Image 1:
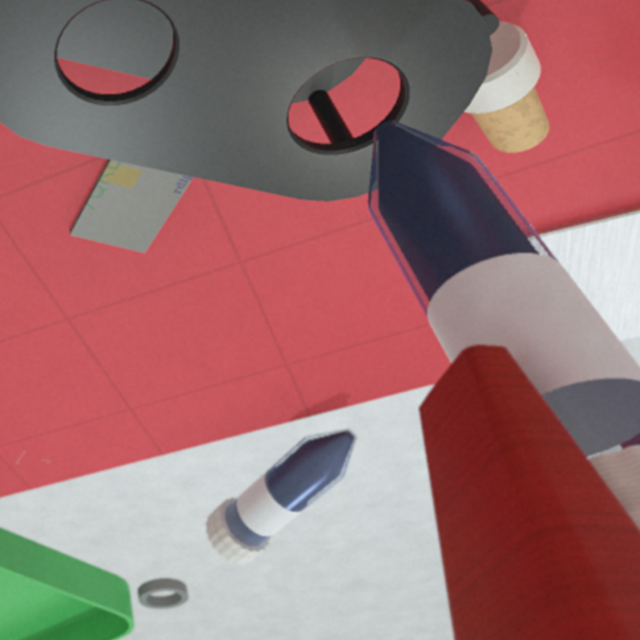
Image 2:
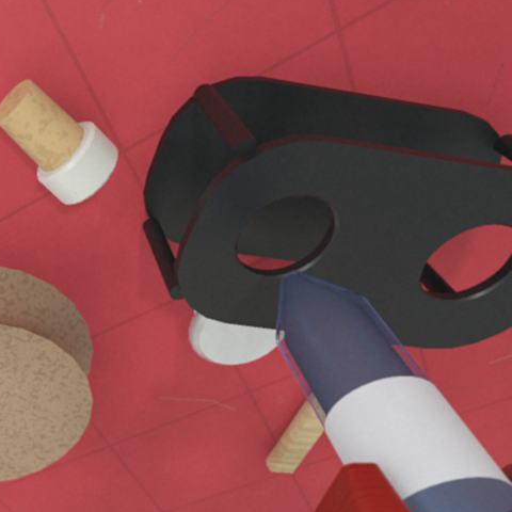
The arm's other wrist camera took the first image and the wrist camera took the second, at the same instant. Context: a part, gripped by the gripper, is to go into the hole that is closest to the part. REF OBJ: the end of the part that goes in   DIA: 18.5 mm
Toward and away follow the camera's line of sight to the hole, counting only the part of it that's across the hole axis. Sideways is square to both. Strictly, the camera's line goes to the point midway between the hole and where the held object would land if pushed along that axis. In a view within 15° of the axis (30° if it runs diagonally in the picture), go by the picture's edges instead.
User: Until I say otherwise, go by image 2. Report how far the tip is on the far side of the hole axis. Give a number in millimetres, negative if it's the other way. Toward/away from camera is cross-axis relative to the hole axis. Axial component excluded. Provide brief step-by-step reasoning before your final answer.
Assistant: Image 2: tip at (291, 278), hole at (286, 239)
Image 1: tip at (387, 131), hole at (347, 108)
Let g be the gap along the axis, d the offset away from image 2's camera, and s the offset to the right in image 2
s ≈ -3.7 mm
In image 2 it looks 8.1 mm out along the axis: 0.65 g + 0.76 d + 0.01 s = 8.1
In image 1 it looks 7.0 mm out along the axis: 0.66 g - 0.75 d - 0.03 s = 7.0
Solving: g = 11.5 mm, d = 0.9 mm
Final answer: 0.9
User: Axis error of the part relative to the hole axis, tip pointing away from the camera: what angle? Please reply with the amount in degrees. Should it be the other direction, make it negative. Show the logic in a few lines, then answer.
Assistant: If it were straight, the part would be seen about 44° from end-on
It's seen about 44° from end-on
Its tail end leans 44 - 44 = 0°
Final answer: 0
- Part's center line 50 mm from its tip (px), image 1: (530, 351)
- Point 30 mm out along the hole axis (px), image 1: (409, 211)
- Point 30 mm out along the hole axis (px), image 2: (343, 320)
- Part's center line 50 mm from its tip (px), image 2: (409, 456)
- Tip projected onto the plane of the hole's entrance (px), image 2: (272, 250)
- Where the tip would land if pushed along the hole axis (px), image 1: (364, 95)
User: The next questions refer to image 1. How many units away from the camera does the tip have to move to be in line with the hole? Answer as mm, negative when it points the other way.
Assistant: 0.7
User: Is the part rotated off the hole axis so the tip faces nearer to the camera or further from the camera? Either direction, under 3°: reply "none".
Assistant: none
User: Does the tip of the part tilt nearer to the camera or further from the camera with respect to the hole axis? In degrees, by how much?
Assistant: 0°
